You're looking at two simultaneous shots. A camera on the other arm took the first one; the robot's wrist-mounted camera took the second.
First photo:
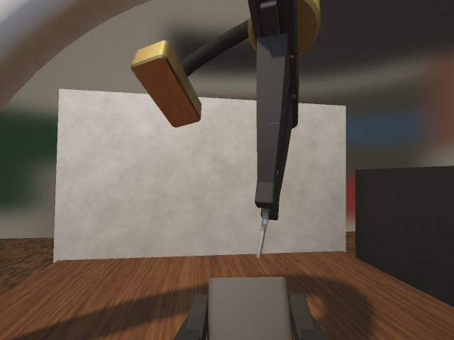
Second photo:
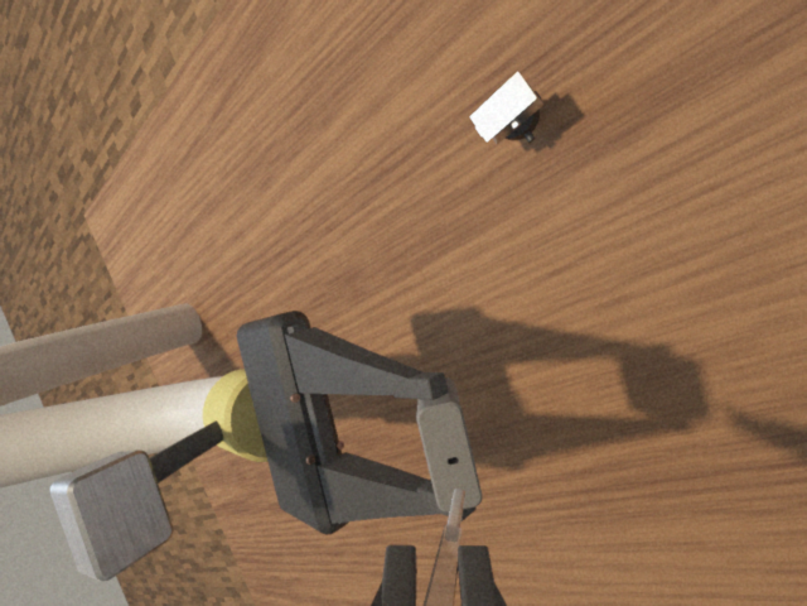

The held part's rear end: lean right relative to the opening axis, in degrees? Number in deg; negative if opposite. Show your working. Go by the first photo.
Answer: Leading end at (258, 257)
20 mm back along its center line: (265, 219)
If it were straight, that would be at (256, 220)
The difference has a component of 9.0 px right
At about 1.82 px/mm, that's 9.0 / 1.82 = 4.9 mm
Its rear end leans asin(4.9 / 20) = 14° that way, so its leading end points left
Answer: 14

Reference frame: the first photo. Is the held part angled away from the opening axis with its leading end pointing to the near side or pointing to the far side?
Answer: far side

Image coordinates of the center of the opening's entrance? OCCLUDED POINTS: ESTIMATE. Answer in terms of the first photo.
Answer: (249, 279)

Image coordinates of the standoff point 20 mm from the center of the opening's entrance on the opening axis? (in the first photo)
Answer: (247, 238)

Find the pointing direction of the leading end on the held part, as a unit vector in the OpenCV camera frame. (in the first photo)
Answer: [-0.21, 0.95, -0.23]

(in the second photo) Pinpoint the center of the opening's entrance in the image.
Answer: (452, 460)

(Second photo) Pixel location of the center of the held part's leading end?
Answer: (459, 491)

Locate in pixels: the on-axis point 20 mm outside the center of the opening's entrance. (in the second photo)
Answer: (456, 490)

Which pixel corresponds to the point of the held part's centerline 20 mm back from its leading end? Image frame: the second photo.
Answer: (449, 546)

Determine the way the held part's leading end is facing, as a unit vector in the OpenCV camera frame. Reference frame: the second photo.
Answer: [0.26, -0.33, 0.91]

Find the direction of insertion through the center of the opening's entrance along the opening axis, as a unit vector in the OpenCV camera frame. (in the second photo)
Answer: [0.06, -0.04, 1.00]

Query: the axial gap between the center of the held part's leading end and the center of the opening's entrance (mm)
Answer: 10.3

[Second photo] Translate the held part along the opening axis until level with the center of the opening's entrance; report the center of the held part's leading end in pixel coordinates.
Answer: (457, 476)

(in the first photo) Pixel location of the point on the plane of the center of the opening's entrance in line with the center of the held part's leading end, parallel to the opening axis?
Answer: (260, 279)

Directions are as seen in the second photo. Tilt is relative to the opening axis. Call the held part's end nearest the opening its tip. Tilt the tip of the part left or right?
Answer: Left

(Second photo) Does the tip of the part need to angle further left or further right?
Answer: Further left
